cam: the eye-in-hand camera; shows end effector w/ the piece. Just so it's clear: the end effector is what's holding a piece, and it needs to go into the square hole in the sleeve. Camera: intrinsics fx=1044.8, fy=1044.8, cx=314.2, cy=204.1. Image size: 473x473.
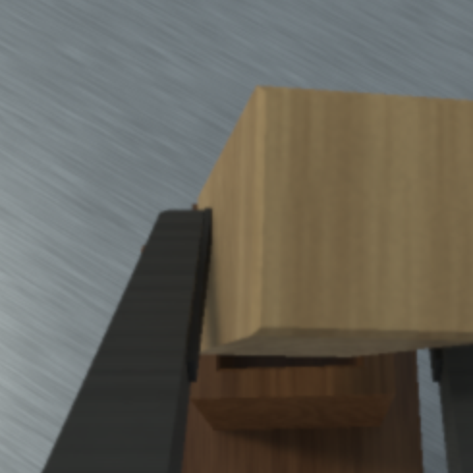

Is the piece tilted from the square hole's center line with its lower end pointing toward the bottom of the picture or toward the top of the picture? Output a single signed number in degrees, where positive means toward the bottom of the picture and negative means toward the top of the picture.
-9
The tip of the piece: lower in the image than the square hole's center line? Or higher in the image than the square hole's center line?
Lower
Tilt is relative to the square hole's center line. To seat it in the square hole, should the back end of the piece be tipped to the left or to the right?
left
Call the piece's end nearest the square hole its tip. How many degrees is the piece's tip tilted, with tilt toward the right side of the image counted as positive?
-11°
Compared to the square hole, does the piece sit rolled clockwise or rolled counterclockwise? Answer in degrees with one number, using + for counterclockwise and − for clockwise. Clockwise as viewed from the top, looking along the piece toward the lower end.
-1
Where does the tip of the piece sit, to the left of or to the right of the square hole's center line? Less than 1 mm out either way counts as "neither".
Left
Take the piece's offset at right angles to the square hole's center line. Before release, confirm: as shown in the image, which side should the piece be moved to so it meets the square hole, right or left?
Right
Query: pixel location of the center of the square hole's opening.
(290, 296)
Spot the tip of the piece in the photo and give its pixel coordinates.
(272, 277)
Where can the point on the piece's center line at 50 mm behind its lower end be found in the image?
(344, 233)
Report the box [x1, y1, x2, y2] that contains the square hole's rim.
[219, 226, 364, 368]
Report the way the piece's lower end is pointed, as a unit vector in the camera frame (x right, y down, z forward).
[-0.20, 0.16, 0.97]
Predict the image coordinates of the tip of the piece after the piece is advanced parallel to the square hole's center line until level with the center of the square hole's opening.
(277, 312)
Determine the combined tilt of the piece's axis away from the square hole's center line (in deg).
15°
